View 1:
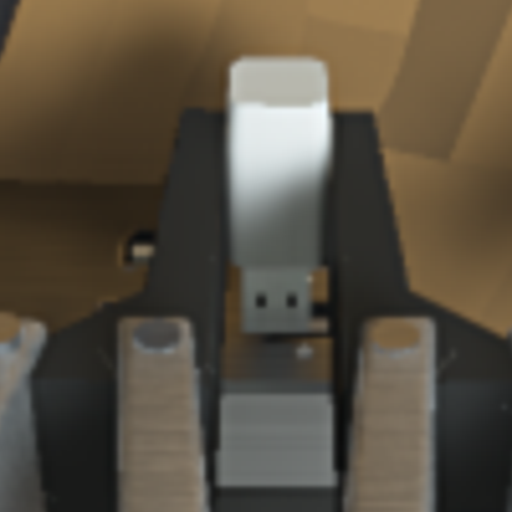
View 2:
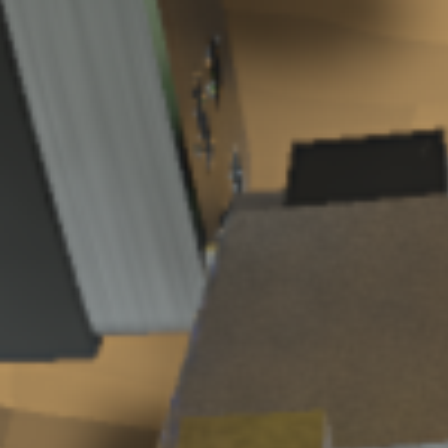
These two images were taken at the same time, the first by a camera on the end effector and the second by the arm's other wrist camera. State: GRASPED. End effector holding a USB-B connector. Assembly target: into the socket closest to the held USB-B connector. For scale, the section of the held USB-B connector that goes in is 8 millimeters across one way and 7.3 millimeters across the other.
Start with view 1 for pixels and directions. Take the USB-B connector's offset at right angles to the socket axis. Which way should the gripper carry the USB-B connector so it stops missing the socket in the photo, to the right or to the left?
It should carry it to the right.
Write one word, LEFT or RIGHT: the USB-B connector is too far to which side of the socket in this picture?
LEFT
